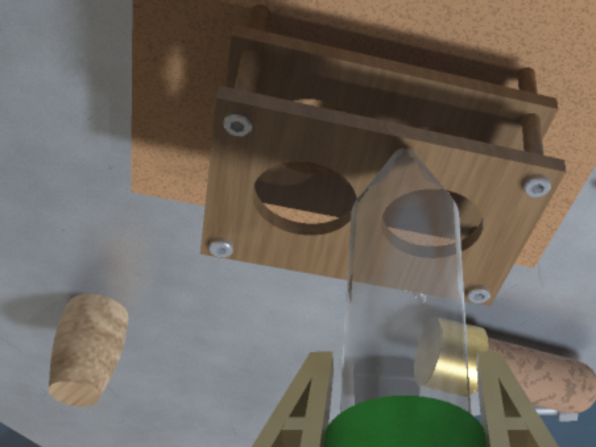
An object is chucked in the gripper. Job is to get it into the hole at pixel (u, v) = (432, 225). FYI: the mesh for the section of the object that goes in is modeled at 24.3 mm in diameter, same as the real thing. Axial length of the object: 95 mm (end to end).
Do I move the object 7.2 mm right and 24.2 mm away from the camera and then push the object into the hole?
No. Swing the object's back end 5° away from the camera, pivoting on its leading end. Then make that move, and guide it straight in.
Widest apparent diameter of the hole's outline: 102 px
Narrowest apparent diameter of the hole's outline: 69 px
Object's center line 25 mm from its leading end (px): (405, 229)
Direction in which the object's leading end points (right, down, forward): [0.00, -0.74, 0.67]
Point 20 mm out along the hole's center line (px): (431, 284)
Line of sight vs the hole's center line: 48°

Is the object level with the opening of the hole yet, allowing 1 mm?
Yes
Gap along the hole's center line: 0.4 mm
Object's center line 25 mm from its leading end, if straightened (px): (402, 235)
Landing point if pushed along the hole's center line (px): (405, 156)
